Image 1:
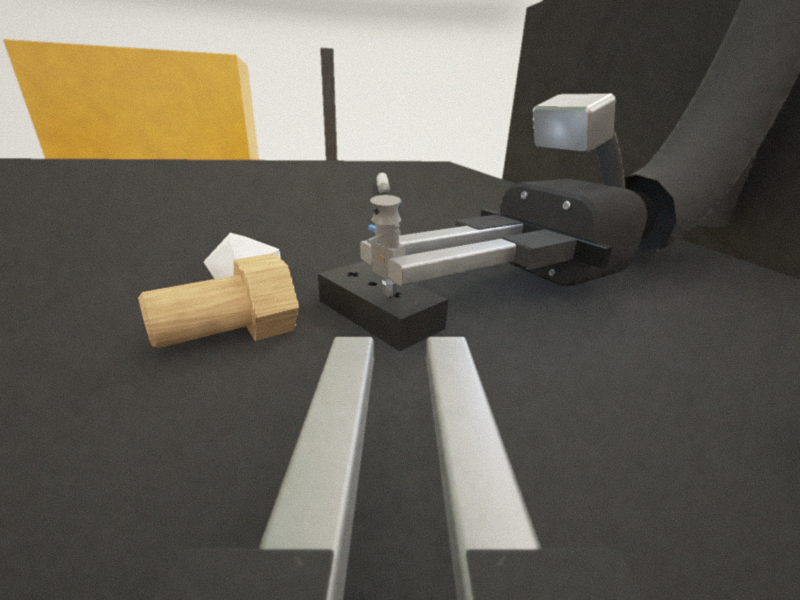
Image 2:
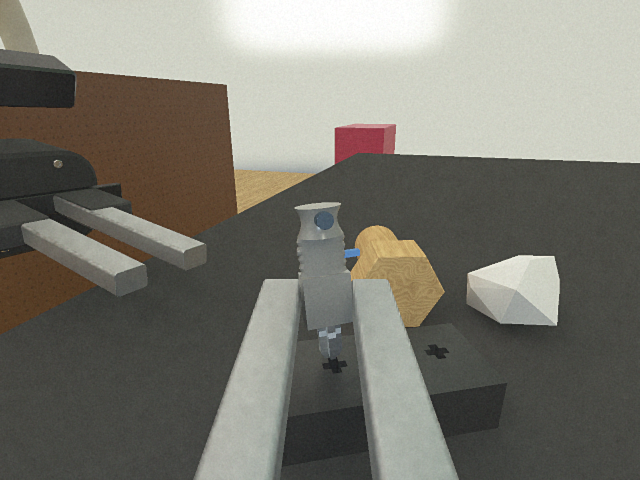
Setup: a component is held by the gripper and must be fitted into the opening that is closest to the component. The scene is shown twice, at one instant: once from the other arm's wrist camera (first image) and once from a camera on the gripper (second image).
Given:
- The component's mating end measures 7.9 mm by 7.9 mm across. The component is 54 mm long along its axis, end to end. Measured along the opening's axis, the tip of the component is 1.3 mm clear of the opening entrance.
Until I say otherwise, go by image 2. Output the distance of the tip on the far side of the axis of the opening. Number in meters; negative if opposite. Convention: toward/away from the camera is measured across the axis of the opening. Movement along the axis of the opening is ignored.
0.0034
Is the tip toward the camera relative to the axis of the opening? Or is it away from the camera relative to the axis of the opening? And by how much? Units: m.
Away, 0.0034 m
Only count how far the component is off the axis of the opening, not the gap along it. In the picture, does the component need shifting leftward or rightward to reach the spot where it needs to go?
It needs shifting rightward.
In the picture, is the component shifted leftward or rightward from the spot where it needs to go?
It's shifted leftward.
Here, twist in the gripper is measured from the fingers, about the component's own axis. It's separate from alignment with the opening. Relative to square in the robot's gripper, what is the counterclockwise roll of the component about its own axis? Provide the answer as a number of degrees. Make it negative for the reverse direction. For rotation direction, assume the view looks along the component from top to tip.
14
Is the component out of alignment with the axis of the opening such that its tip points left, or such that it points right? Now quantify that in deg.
Right, 5 degrees
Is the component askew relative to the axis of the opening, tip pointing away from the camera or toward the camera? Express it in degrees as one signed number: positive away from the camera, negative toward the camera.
-7
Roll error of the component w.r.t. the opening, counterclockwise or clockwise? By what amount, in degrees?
Counterclockwise, 3 degrees
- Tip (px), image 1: (389, 294)
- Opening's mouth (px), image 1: (394, 294)
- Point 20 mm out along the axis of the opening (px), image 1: (395, 261)
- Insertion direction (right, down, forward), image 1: [-0.03, 0.90, 0.44]
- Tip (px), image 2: (331, 355)
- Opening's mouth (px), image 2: (334, 365)
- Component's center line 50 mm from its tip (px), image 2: (318, 217)
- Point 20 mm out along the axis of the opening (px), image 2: (335, 315)
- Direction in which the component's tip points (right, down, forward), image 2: [0.08, 0.97, 0.23]
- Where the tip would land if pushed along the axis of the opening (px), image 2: (331, 358)
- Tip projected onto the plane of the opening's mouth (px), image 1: (389, 296)
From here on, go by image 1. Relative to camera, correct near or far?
Far
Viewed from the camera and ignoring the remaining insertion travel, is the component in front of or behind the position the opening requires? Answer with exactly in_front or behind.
in_front
